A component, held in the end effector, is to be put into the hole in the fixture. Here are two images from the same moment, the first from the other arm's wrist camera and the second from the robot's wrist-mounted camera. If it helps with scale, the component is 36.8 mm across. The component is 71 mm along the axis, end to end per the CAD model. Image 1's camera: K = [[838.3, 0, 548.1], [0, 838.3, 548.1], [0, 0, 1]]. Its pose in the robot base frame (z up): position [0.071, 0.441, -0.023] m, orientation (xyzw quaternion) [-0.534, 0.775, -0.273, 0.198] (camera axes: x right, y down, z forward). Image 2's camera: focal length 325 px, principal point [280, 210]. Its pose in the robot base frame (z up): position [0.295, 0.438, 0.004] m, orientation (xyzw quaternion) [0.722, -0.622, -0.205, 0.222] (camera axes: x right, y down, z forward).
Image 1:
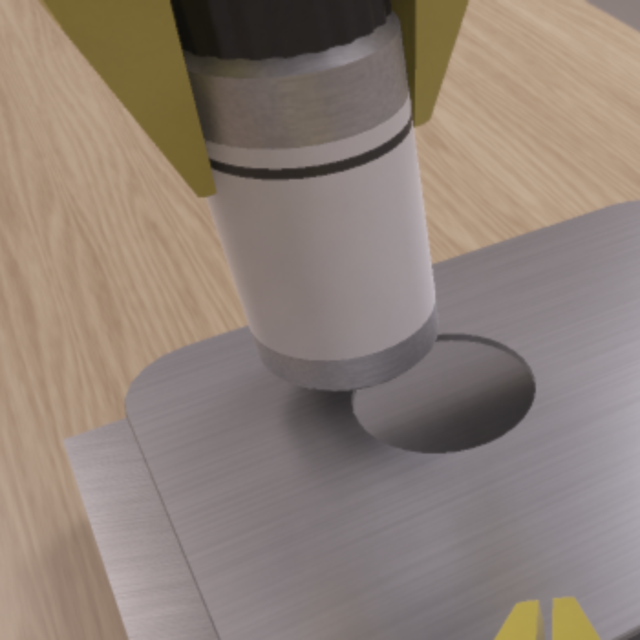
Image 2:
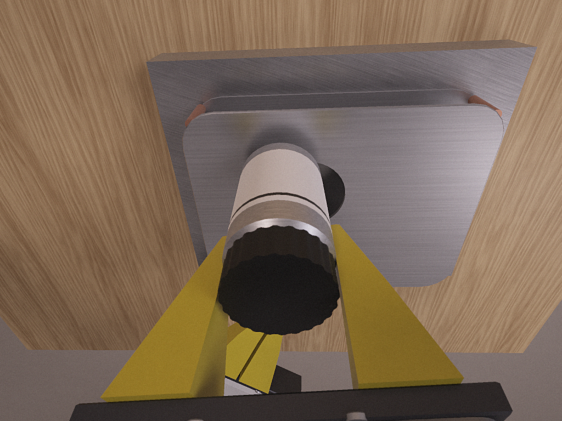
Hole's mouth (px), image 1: [444, 389]
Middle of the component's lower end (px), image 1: [350, 340]
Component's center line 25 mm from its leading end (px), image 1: [324, 226]
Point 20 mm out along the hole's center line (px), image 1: [432, 307]
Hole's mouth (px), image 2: [307, 195]
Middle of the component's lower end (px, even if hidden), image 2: [281, 177]
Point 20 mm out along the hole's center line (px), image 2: [309, 219]
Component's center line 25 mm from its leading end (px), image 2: [280, 208]
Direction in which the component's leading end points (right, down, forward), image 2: [0.01, -0.57, 0.82]
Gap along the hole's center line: 8 mm
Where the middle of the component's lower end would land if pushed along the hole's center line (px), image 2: [281, 169]
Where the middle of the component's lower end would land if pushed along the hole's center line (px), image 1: [358, 371]

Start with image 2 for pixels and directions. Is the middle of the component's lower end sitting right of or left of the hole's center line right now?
Left

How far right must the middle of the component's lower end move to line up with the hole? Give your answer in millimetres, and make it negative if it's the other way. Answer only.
13

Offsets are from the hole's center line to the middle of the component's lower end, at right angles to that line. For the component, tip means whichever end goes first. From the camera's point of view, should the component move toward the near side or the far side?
Toward the far side.

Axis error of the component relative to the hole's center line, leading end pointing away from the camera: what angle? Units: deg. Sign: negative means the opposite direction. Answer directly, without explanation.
0

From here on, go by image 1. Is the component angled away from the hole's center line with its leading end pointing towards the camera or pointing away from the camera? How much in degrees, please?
1° towards

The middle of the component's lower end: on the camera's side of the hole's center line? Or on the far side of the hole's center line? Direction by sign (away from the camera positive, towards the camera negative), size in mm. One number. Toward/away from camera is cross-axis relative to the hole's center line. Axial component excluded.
11

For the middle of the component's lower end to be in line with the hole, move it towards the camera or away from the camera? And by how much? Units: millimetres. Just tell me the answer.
11 mm towards

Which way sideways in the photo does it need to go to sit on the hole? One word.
right

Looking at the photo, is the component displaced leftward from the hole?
Yes
